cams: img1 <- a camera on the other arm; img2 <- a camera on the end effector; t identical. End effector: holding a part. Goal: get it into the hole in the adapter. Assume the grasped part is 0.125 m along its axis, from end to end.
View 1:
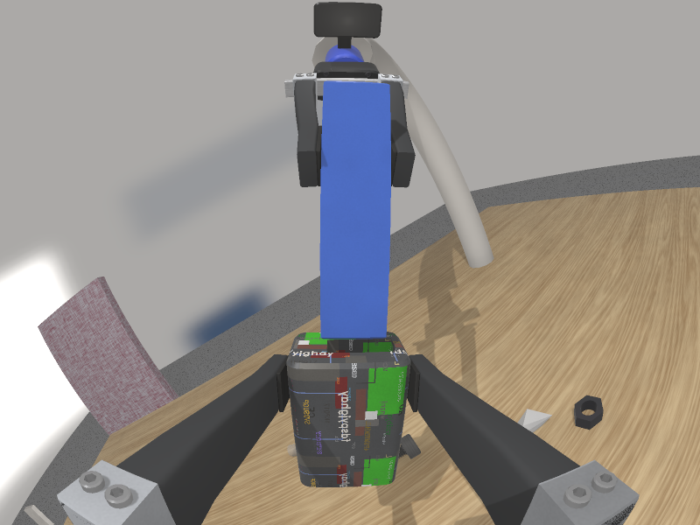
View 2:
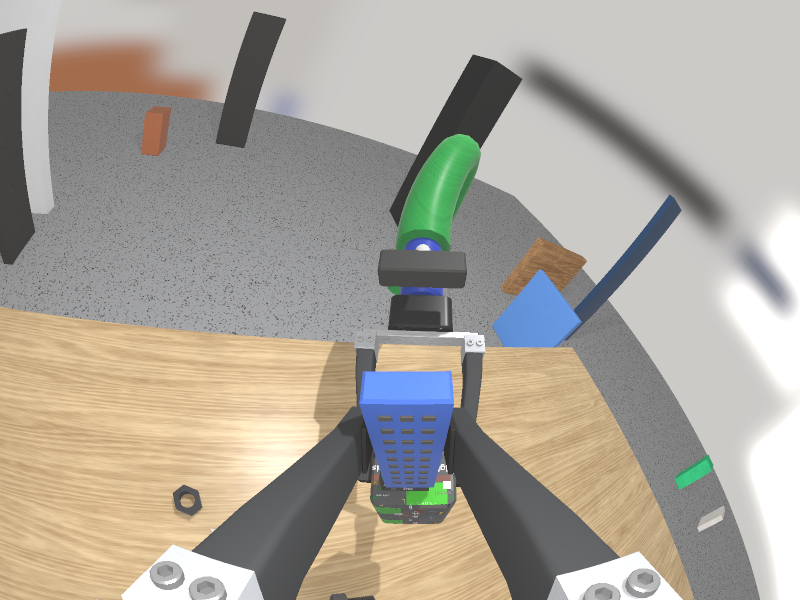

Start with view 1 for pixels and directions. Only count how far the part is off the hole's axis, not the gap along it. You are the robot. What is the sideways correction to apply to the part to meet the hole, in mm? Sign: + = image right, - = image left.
+4.2 mm
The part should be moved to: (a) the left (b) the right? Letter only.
b
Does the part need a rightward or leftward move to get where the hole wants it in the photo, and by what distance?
Rightward, 4.2 mm
